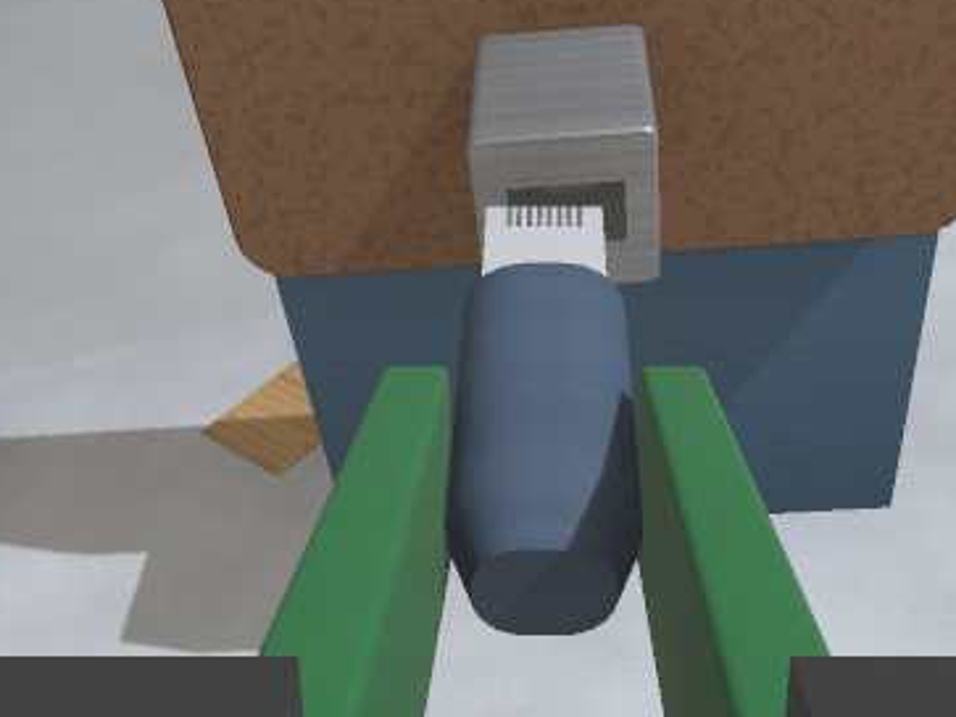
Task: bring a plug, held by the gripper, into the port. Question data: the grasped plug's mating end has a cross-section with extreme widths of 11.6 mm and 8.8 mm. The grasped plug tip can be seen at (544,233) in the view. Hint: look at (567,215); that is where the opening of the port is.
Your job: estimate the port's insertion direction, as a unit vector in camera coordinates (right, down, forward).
[0.00, -0.69, 0.72]

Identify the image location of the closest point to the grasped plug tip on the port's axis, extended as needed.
(568,238)

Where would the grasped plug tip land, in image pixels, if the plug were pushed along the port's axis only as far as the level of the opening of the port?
(544,209)

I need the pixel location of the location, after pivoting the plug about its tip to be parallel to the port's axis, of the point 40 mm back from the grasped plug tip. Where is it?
(544,513)

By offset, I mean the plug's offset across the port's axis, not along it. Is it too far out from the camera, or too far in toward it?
Too far in toward the camera, 0.7 mm.

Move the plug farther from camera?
Yes

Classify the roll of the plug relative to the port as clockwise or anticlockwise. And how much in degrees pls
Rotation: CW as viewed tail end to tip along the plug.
Clockwise, 4.6°

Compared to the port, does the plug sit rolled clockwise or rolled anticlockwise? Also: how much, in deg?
Clockwise, 4.6°

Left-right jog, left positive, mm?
-2.4 mm

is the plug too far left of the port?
yes
